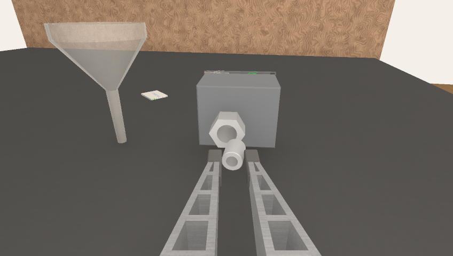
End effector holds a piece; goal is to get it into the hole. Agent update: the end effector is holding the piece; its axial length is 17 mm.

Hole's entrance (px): (226, 134)
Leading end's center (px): (235, 147)
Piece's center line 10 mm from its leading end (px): (233, 155)
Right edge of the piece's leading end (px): (245, 149)
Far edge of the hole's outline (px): (225, 142)
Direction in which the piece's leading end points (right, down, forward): [0.18, -0.41, 0.89]
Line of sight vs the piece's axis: 30 degrees
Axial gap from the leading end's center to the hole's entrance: 4.4 mm
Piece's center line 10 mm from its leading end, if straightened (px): (235, 155)
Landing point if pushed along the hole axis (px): (236, 144)
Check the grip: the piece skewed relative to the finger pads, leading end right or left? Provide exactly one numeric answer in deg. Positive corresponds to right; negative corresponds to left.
10
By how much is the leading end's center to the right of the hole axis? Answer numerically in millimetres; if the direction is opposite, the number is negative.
6.9
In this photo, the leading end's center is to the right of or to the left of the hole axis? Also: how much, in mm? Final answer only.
6.9 mm right
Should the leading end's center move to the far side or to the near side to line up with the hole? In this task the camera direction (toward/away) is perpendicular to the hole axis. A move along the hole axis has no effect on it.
Near side
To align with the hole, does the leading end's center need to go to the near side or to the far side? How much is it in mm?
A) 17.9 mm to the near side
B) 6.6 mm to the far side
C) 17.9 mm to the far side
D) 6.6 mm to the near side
D
